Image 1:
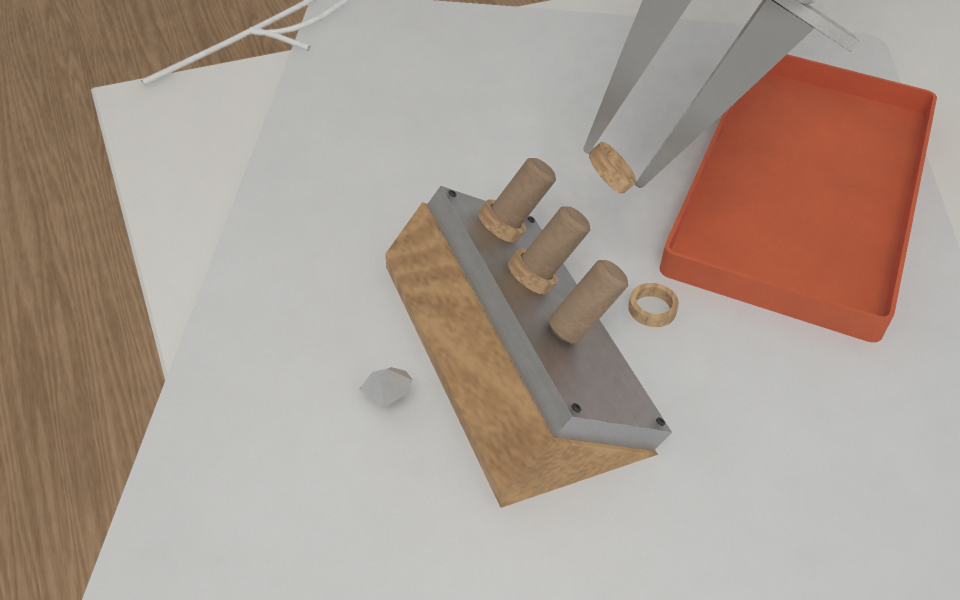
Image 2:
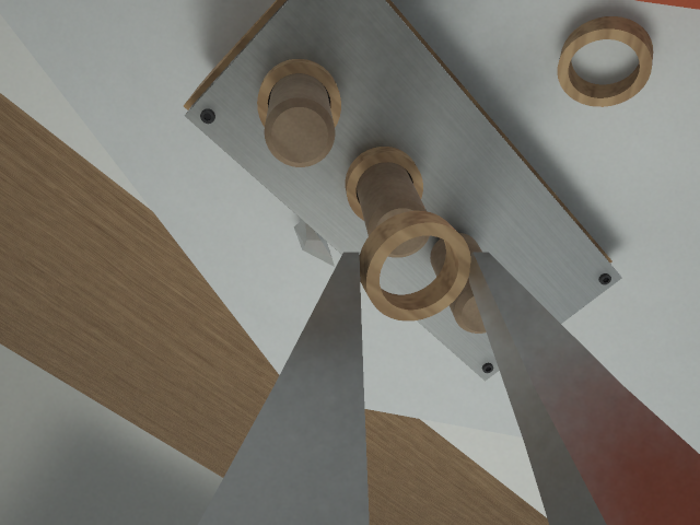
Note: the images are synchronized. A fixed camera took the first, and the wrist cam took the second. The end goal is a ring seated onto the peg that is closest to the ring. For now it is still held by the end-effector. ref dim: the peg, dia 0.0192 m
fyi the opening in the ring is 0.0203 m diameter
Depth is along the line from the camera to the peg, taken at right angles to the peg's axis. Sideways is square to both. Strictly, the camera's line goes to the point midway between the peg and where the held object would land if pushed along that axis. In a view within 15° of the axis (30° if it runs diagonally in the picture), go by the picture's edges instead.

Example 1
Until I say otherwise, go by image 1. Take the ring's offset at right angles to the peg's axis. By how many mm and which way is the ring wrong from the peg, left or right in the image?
2.5 mm left
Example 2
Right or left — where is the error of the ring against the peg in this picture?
Left
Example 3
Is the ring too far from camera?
Yes
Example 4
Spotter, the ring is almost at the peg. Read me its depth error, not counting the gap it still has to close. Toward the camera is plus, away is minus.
-4.1 mm
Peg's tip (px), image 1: (577, 216)
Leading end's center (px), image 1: (606, 172)
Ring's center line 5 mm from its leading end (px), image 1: (614, 166)
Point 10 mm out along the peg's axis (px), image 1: (589, 201)
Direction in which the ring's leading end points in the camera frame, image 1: [-0.69, 0.57, 0.43]
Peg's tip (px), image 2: (400, 232)
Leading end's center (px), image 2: (408, 259)
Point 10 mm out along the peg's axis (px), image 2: (406, 246)
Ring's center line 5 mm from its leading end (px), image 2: (415, 268)
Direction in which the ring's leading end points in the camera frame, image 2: [-0.26, -0.45, 0.85]
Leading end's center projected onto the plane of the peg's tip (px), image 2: (393, 219)
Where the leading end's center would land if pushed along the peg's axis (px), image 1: (575, 211)
